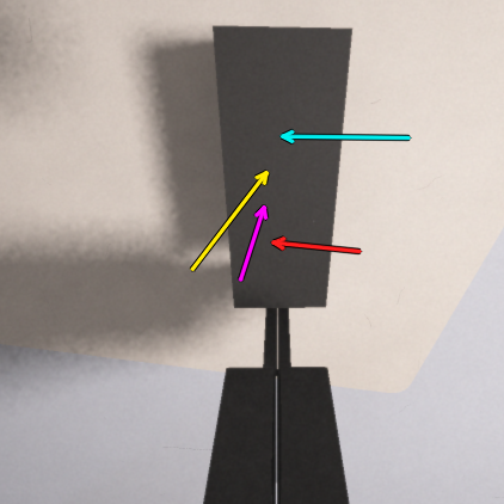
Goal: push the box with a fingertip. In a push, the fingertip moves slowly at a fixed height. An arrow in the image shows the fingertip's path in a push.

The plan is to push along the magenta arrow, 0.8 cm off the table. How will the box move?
It slides along with almost no turn.
